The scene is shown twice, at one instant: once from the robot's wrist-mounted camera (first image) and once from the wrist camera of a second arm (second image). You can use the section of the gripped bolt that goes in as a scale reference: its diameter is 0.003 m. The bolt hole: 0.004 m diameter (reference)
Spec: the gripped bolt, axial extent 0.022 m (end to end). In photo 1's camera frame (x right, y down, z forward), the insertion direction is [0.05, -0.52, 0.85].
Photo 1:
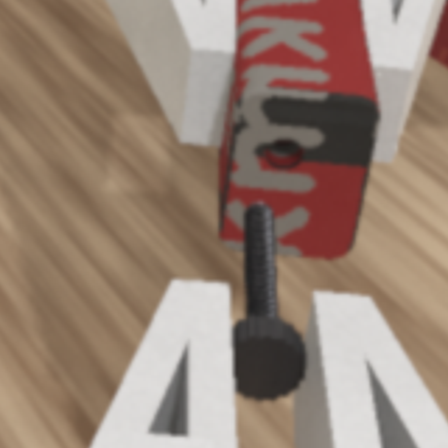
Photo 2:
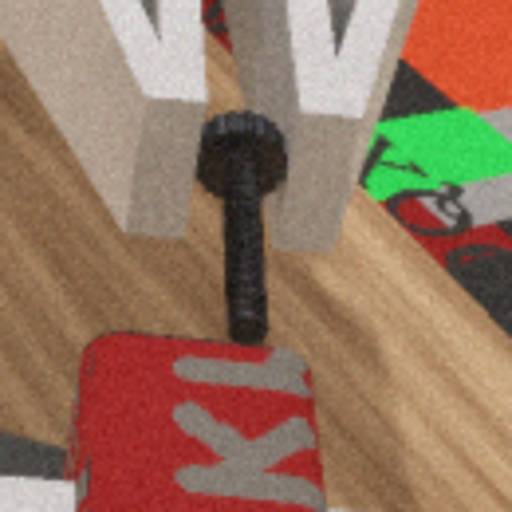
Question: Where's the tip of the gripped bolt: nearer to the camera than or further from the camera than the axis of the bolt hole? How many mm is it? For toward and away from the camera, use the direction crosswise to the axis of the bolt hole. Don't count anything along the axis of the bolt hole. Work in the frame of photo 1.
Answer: Nearer, 0.6 mm
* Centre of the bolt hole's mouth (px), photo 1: (284,154)
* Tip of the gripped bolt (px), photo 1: (258,214)
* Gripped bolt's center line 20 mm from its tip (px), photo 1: (262,355)
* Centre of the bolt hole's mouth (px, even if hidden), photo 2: (210,428)
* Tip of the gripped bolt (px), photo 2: (247,331)
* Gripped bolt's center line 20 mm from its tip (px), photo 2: (240,159)
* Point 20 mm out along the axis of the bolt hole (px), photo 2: (200,243)
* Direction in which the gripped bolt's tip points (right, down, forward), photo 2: [-0.07, 0.58, -0.81]
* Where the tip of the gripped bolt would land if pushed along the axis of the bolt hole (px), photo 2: (256,432)
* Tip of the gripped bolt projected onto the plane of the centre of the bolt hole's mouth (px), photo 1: (256,151)
